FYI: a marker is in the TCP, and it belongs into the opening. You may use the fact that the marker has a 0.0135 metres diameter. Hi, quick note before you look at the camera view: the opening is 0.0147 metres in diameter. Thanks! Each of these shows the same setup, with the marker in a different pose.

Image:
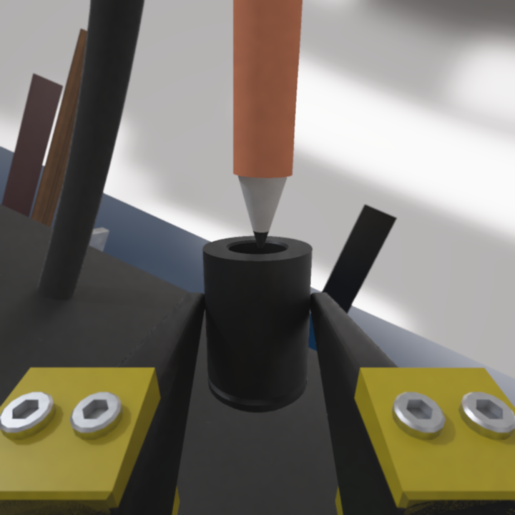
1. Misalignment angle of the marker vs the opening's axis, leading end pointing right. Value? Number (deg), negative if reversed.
-1.5

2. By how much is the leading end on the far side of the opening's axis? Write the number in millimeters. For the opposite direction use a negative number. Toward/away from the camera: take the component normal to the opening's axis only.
-2.0
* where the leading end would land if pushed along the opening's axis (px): (260, 248)

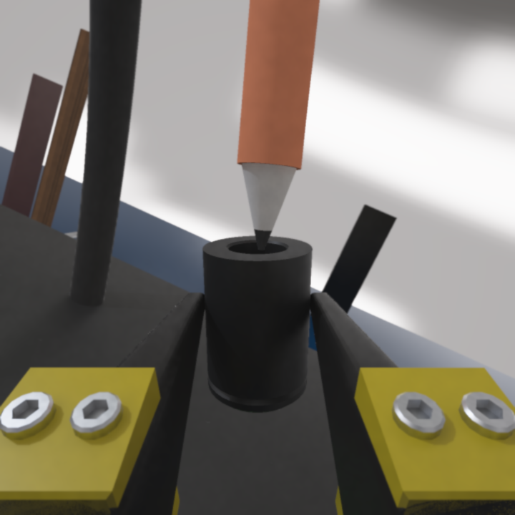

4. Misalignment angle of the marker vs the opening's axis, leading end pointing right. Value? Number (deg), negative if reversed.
-5.2

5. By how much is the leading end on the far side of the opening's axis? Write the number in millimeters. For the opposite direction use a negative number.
-11.3
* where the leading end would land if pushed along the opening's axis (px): (261, 258)

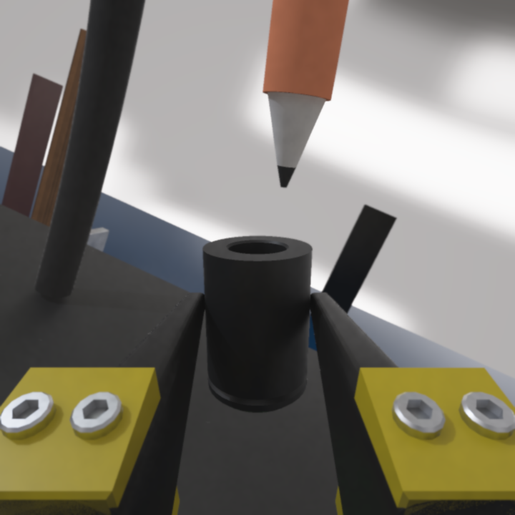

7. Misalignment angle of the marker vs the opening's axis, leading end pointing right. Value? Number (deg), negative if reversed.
-7.0

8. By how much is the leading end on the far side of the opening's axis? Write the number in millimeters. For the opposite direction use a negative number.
-9.4
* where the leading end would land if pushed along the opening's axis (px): (282, 256)

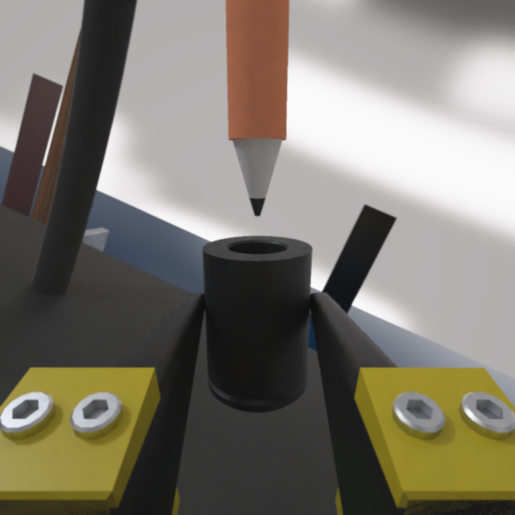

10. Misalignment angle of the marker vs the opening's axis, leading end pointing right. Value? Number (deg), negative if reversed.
0.0

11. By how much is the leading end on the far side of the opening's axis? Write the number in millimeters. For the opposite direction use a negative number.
0.0
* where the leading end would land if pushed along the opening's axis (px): (257, 246)

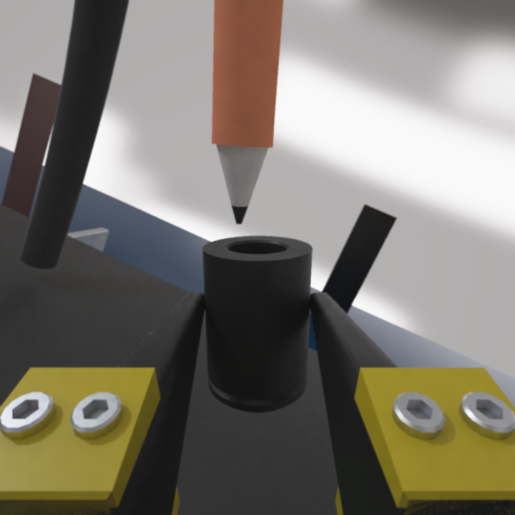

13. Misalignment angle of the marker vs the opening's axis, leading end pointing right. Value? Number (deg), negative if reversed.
-3.4

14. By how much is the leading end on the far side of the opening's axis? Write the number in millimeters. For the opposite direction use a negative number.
-3.0
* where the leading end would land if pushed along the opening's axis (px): (239, 249)
